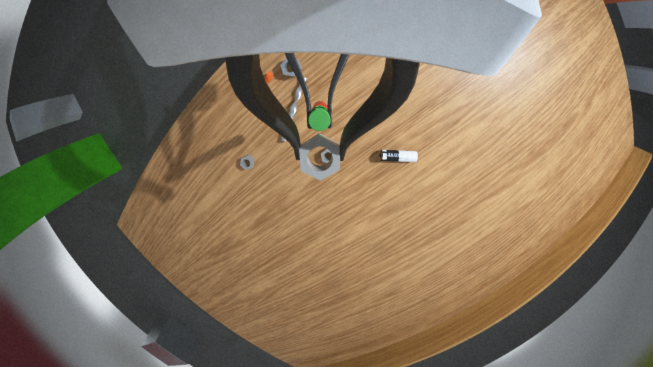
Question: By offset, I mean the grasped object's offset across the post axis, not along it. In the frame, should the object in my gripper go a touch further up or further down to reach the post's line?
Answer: up

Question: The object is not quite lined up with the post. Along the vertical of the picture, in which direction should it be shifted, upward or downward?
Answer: Upward
